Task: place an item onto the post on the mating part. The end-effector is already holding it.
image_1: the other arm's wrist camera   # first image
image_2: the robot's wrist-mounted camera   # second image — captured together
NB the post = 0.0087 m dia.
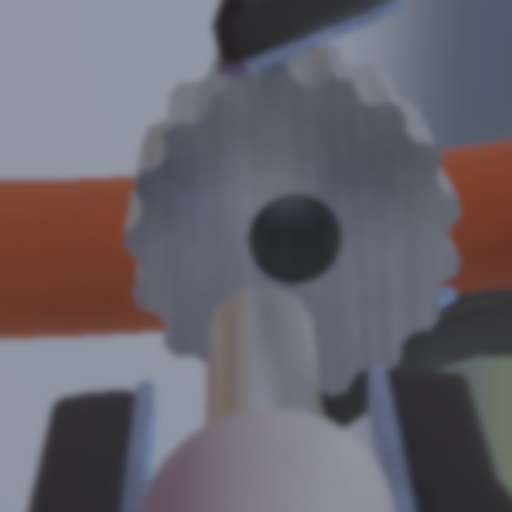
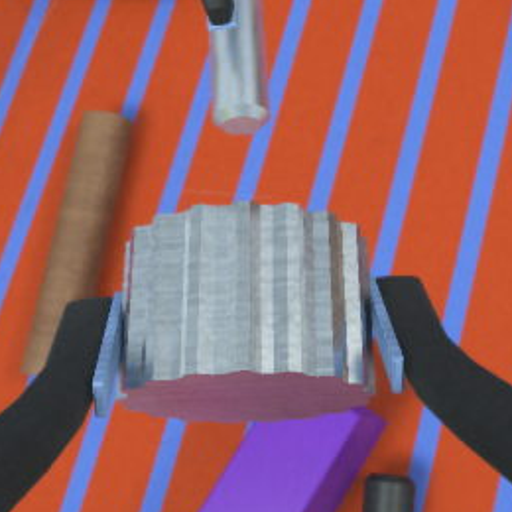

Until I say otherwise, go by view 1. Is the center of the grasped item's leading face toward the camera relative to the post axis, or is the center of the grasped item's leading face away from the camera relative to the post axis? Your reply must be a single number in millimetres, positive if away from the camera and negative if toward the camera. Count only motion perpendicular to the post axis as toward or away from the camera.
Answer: -0.3
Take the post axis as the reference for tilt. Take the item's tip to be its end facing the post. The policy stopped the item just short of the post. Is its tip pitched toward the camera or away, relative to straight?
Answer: Its tip is pitched toward the camera.
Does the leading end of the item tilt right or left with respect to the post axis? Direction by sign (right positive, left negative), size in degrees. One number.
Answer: 0.8
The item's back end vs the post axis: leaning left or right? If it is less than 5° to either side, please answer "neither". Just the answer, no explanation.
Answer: neither
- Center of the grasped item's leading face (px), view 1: (295, 239)
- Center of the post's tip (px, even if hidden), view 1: (260, 328)
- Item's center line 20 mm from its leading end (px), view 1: (286, 186)
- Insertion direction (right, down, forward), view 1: [0.11, 0.19, -0.98]
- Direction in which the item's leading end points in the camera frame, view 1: [0.12, 0.13, -0.99]
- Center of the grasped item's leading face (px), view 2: (247, 246)
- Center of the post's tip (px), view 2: (242, 125)
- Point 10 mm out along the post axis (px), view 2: (245, 187)
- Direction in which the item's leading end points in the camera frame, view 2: [-0.03, -0.87, 0.49]
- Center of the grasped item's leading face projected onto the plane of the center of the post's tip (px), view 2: (240, 114)
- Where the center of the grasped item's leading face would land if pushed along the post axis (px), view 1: (303, 321)
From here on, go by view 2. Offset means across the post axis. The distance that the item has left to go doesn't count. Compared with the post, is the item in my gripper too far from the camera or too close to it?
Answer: It's too close to the camera.
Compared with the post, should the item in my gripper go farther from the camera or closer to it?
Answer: It should go farther from the camera.
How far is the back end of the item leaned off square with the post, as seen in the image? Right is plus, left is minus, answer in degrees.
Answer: -3.4°
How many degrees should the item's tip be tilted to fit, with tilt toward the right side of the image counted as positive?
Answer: -3.4°
